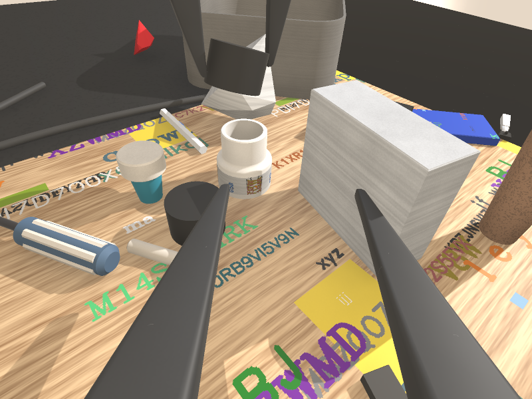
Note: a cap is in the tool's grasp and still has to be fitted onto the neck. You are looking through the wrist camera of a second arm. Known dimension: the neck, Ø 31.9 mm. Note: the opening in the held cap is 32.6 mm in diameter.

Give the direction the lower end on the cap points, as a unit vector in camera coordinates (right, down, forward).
[-0.24, 0.88, 0.41]
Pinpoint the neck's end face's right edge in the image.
(266, 129)
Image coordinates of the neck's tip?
(244, 129)
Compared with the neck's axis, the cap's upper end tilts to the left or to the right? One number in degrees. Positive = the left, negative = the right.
-13
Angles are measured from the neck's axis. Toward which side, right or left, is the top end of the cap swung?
right
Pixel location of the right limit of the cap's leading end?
(259, 94)
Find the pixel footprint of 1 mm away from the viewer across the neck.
0.8
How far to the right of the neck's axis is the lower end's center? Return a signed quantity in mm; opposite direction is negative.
-7.2
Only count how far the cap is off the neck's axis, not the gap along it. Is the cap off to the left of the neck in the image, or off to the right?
It's off to the left.
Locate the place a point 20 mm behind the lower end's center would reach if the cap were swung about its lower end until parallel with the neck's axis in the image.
(231, 55)
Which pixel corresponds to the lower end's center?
(232, 87)
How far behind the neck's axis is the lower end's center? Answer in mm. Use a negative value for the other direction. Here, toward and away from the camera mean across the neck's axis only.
+3.7
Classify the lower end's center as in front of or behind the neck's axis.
Behind
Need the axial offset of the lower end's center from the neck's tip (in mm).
27.9 mm
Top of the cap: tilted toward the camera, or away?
Away
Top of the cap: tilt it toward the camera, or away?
Toward
